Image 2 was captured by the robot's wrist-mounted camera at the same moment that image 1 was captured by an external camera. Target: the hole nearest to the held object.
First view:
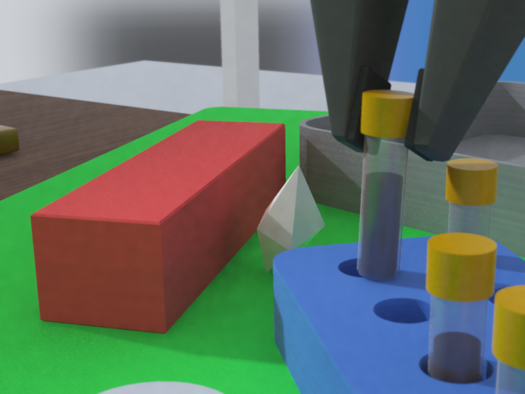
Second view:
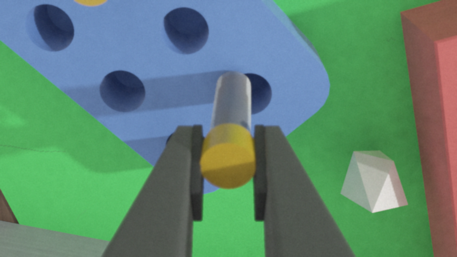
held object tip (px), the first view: (378,273)
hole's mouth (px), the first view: (365,267)
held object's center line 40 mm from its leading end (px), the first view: (388,104)
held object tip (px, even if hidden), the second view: (233,85)
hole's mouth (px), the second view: (249,94)
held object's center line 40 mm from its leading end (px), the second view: (228,160)
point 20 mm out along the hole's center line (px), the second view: (251,126)
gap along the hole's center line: 0.0 cm
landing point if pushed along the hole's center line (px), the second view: (233,85)
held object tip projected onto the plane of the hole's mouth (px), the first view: (378,274)
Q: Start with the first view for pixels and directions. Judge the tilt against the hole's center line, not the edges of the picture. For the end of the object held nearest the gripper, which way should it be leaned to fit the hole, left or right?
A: left
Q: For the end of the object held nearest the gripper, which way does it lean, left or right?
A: right
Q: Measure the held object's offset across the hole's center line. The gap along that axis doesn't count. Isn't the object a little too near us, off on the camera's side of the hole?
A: Yes
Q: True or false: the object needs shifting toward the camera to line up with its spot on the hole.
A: False
